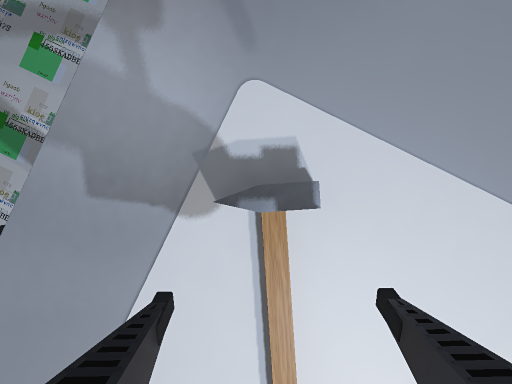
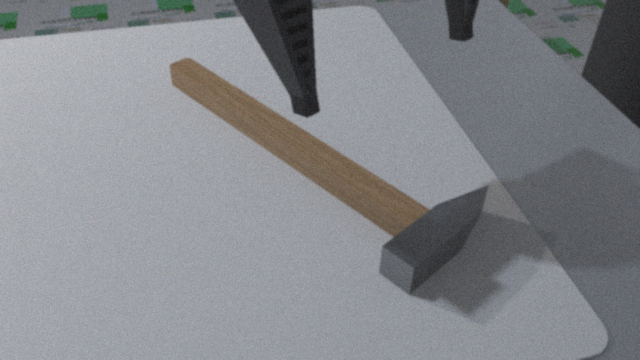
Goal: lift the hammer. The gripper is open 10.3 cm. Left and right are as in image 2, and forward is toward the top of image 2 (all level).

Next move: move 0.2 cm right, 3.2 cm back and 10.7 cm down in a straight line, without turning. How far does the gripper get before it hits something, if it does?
About 9.1 cm
